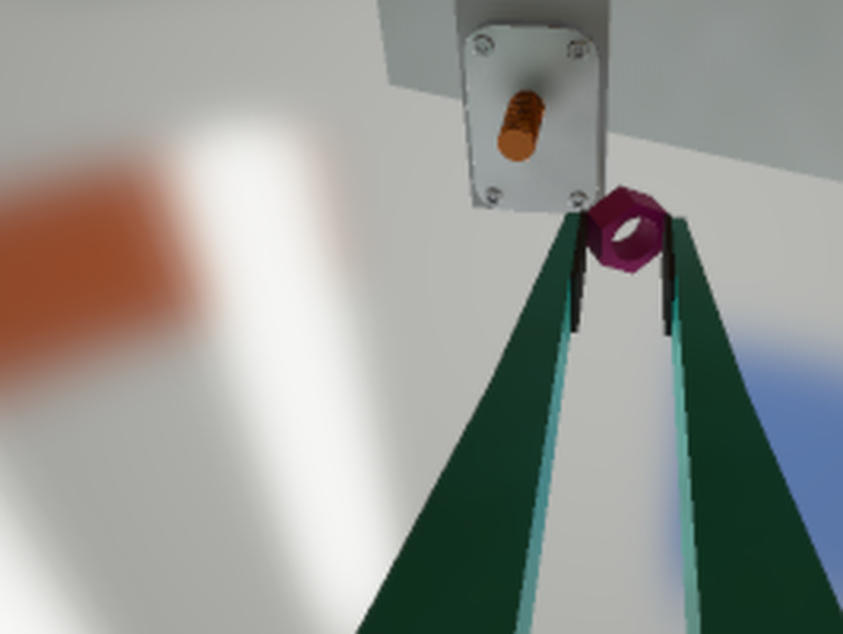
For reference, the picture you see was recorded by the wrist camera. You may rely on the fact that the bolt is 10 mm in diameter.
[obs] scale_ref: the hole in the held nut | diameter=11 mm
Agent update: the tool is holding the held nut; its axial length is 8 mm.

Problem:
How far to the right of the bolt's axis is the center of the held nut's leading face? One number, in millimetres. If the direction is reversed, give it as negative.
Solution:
27
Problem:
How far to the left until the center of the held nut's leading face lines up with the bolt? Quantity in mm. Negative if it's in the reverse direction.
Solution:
27
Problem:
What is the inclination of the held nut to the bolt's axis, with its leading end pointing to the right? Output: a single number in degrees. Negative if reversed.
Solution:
-27
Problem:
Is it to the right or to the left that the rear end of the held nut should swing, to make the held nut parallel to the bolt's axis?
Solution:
Left
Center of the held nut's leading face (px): [618, 220]
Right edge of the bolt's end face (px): [534, 148]
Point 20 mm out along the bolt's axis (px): [505, 185]
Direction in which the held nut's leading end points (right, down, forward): [-0.44, -0.54, 0.72]
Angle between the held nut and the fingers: 28°
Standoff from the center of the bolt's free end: 32 mm
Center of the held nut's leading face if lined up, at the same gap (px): [497, 211]
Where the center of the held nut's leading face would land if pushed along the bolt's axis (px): [621, 153]
